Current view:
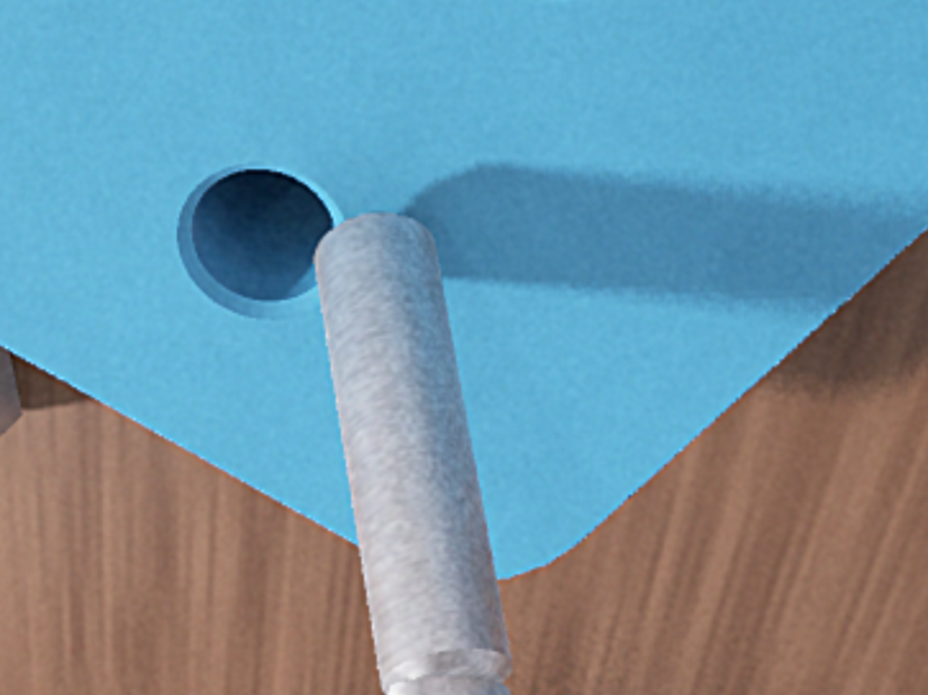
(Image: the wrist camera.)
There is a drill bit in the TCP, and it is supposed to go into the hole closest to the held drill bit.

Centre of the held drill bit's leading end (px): (373, 245)
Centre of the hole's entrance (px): (264, 244)
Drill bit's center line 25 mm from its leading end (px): (437, 620)
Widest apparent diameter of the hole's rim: 148 px
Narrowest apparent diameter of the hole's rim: 129 px
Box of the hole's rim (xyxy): [191, 176, 336, 308]
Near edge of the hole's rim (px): (264, 176)
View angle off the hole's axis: 32°
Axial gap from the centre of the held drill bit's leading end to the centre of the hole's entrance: 2 mm
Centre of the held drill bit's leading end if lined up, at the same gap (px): (262, 264)
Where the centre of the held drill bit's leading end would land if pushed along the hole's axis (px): (373, 225)

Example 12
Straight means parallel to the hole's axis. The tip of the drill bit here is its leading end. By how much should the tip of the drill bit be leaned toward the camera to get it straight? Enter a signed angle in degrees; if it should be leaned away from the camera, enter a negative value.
-20°

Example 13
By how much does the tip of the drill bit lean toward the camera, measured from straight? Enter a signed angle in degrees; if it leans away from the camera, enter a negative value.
20°

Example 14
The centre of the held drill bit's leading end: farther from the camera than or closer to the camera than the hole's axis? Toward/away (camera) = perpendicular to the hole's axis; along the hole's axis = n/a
Closer

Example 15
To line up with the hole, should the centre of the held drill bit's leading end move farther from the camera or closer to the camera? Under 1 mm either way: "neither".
Farther

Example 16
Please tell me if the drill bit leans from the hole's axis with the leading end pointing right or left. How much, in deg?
Left, 9°
